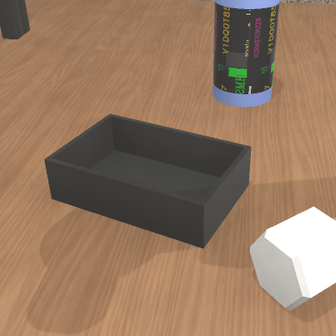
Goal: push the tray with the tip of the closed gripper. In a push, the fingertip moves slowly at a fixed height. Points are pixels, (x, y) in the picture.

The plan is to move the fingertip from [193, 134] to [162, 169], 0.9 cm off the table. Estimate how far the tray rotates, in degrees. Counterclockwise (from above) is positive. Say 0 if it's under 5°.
0
